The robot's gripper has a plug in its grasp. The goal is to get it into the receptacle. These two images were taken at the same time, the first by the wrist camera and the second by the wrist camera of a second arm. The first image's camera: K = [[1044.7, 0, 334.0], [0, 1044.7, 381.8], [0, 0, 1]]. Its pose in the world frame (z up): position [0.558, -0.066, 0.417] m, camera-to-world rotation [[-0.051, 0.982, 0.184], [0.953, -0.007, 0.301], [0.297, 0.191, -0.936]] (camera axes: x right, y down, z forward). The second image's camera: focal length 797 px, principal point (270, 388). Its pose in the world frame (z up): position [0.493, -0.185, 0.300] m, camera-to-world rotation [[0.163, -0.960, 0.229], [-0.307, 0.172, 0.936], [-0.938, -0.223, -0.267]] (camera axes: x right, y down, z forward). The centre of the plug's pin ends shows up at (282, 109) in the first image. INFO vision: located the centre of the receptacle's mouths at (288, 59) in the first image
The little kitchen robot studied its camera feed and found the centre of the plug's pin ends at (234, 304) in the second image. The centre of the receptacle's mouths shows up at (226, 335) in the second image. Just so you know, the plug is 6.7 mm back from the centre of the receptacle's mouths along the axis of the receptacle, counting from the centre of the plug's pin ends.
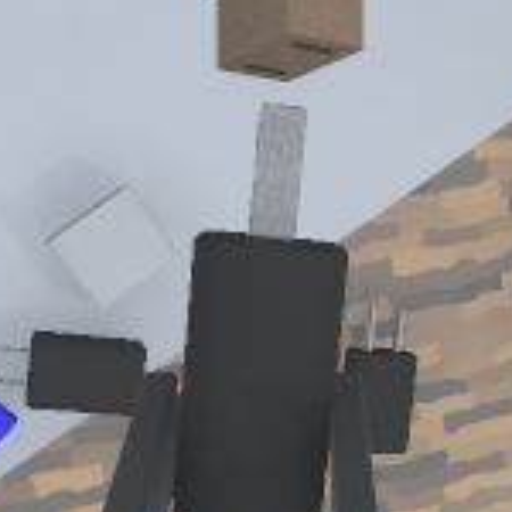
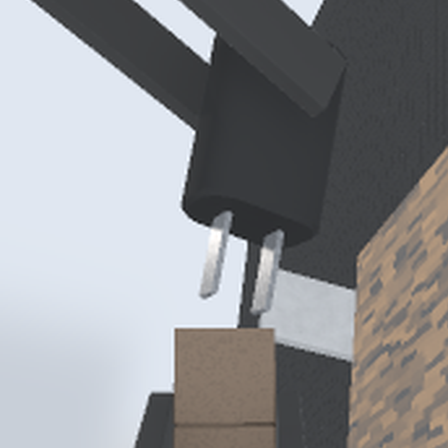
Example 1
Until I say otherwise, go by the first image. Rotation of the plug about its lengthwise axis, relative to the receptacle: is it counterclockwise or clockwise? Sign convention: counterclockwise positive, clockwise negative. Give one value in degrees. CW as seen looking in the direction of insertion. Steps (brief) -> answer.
Across its leading end, its midline runs from (260, 106) to (304, 112)
Matched to the receptacle, that would run from (263, 106) to (301, 112)
So it's rolled about 29° counterclockwise
Answer: 29
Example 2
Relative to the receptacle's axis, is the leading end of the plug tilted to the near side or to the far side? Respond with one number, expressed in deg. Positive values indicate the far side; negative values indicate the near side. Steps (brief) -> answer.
If it were straight, the plug would be seen about 76° from end-on
It's seen about 85° from end-on
Its tail end leans 85 - 76 = 9° to the far side, so its leading end points to the near side
Answer: -9
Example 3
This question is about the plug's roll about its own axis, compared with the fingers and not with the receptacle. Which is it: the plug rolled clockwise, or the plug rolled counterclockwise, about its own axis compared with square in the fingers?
clockwise
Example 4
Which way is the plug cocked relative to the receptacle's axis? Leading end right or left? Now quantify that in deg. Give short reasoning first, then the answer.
Leading end at (282, 109)
50 mm back along its center line: (251, 447)
If it were straight, that would be at (284, 455)
The difference has a component of 33.4 px left
At about 6.76 px/mm, that's 33.4 / 6.76 = 4.9 mm
Its tail end leans asin(4.9 / 50) = 6° that way, so its leading end points right
Answer: right, 6 degrees
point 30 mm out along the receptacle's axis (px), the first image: (289, 270)
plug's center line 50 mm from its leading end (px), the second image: (273, 91)
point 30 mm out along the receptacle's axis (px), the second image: (226, 201)
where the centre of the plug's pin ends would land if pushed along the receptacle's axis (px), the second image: (234, 335)
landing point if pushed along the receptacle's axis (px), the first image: (282, 62)
